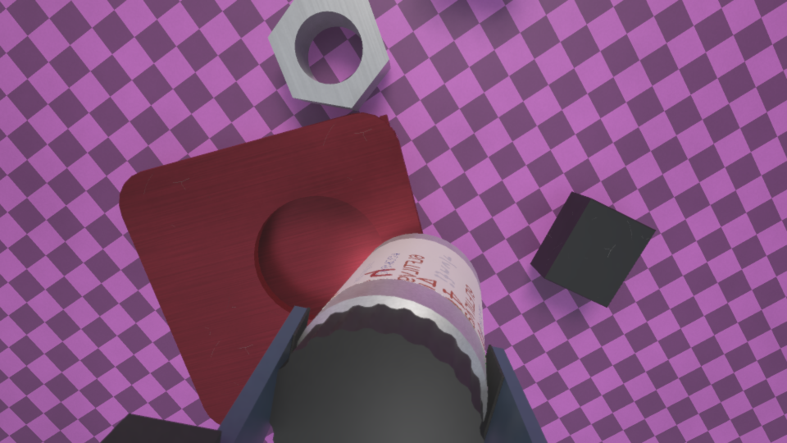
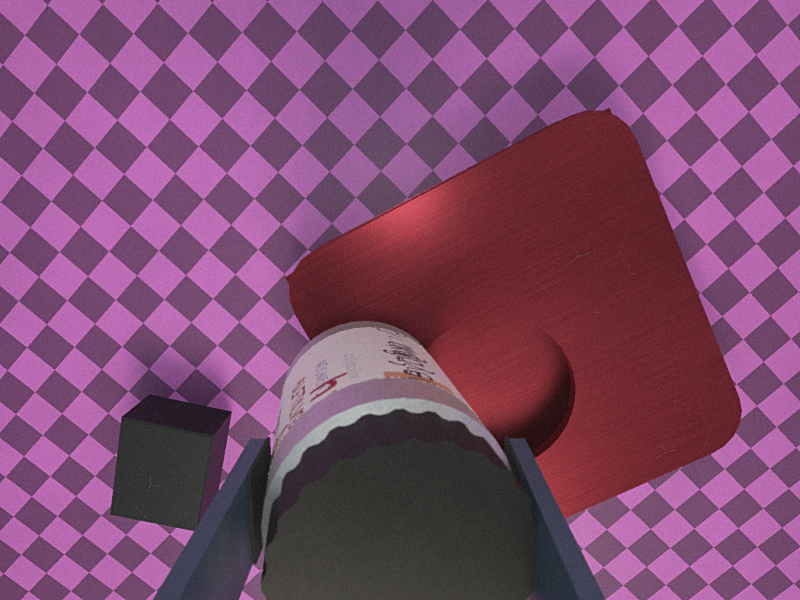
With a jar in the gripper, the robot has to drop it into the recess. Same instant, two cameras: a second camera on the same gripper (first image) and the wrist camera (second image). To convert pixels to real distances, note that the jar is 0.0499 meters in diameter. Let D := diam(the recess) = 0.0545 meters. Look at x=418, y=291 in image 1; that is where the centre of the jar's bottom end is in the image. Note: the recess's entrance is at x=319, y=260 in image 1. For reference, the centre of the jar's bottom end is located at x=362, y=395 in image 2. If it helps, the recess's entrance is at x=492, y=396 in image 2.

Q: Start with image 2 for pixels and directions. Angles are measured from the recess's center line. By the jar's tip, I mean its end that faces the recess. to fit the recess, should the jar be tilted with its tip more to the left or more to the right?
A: right
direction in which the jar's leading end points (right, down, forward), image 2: [-0.17, -0.19, 0.97]
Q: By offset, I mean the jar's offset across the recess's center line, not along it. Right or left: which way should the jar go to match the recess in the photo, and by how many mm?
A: Right, 41.8 mm
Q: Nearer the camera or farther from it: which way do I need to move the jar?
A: Farther from it.
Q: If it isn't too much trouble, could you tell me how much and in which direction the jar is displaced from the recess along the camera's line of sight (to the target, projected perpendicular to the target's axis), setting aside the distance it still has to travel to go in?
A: 8.3 mm toward the camera
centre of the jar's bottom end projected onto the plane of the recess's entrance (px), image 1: x=418, y=286
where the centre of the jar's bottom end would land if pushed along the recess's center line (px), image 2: x=363, y=389
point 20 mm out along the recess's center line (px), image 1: x=308, y=278
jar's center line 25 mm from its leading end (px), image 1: x=409, y=319
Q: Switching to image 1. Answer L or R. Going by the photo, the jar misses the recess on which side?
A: R
